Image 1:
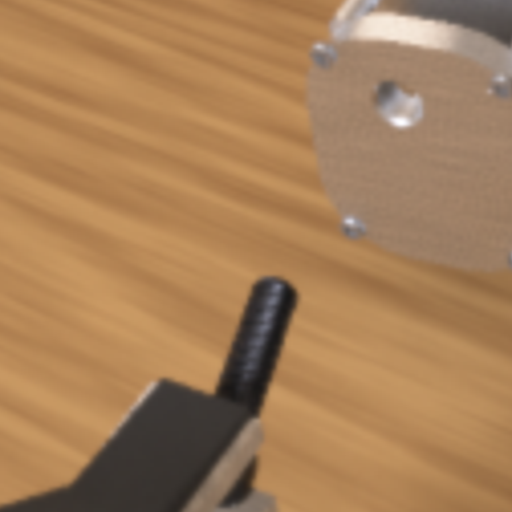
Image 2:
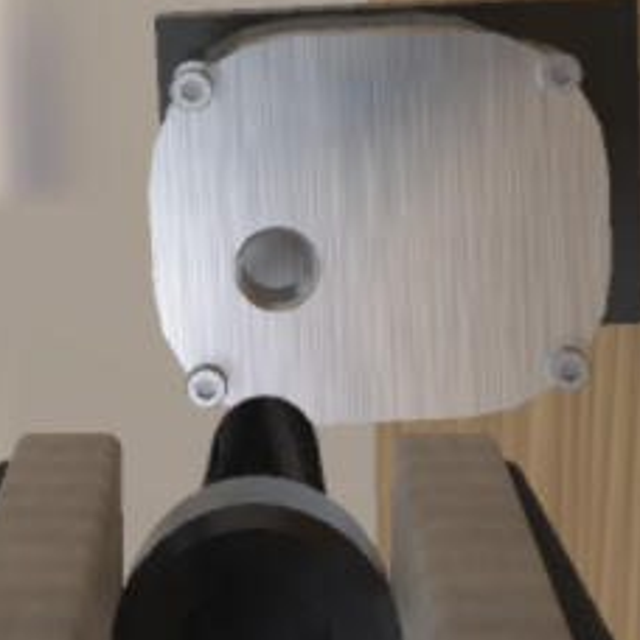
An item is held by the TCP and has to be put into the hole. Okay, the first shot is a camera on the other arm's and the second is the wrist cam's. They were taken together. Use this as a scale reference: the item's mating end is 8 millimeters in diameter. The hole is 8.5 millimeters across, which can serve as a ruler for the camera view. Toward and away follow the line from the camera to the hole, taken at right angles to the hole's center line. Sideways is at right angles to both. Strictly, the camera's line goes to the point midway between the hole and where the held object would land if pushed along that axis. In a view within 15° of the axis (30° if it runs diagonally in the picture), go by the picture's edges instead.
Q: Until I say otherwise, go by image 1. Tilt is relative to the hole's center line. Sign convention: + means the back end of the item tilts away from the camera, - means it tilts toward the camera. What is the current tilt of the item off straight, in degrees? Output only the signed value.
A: -7
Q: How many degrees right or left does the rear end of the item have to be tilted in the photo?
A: 9° left.
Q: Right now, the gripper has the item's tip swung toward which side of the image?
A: Left
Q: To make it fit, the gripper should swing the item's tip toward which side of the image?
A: Right
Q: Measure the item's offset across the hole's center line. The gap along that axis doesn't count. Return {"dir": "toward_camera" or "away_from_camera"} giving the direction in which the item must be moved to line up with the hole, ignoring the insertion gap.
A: {"dir": "away_from_camera"}
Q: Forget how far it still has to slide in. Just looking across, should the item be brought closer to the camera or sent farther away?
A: farther away
